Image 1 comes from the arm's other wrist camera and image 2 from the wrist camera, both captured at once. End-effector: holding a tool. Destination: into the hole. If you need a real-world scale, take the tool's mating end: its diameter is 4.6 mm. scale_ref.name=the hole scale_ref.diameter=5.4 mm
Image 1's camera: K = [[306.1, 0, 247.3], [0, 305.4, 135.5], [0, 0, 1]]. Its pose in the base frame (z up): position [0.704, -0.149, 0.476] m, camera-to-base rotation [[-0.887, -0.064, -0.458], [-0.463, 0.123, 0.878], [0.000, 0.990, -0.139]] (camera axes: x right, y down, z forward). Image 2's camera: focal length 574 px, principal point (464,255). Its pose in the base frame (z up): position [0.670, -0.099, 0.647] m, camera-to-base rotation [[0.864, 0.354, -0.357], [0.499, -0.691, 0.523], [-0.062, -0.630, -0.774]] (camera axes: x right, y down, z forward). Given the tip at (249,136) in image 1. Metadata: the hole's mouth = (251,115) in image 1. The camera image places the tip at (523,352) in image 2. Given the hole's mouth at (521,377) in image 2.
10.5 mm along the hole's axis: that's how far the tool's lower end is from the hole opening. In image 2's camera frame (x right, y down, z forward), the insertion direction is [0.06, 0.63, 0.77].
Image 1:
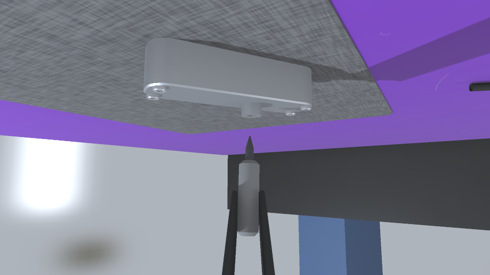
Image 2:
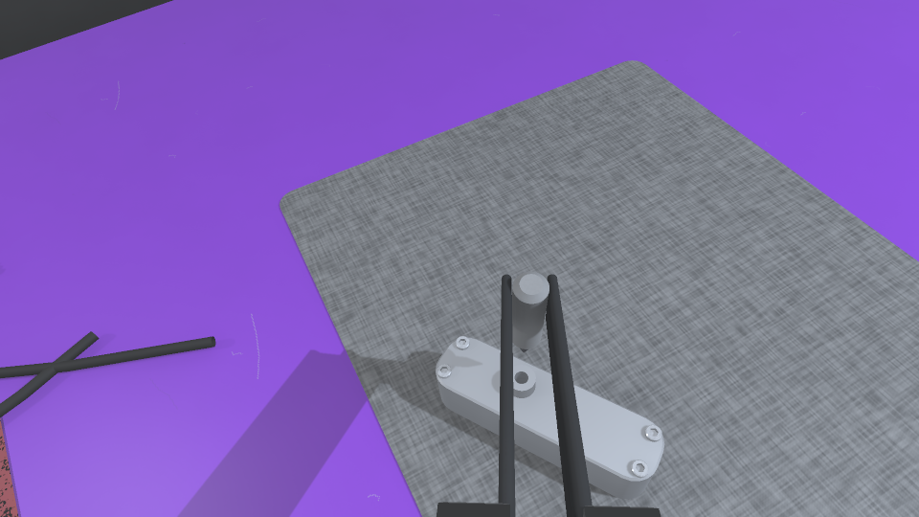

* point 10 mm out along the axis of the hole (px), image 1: (251,133)
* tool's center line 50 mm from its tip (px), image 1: (247,228)
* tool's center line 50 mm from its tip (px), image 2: (530,290)
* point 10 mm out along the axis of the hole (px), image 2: (521,365)
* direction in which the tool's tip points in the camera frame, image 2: [0.04, 0.53, 0.85]
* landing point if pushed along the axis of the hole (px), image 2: (523,365)
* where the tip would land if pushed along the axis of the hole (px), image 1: (249,117)

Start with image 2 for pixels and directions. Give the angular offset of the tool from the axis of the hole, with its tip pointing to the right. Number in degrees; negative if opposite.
-1.7

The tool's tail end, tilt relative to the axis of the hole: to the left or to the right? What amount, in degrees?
right, 1.7°

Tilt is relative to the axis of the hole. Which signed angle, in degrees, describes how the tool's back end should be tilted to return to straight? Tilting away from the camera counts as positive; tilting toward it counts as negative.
+7.3°

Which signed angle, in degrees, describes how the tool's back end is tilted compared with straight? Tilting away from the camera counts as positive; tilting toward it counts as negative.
-7.3°

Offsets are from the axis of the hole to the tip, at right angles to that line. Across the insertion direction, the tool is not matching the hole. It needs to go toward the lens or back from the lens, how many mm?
Toward the lens, 5.4 mm.

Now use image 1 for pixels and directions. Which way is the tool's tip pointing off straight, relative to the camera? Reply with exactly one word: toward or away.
away

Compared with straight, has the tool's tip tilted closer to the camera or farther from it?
Farther from the camera.
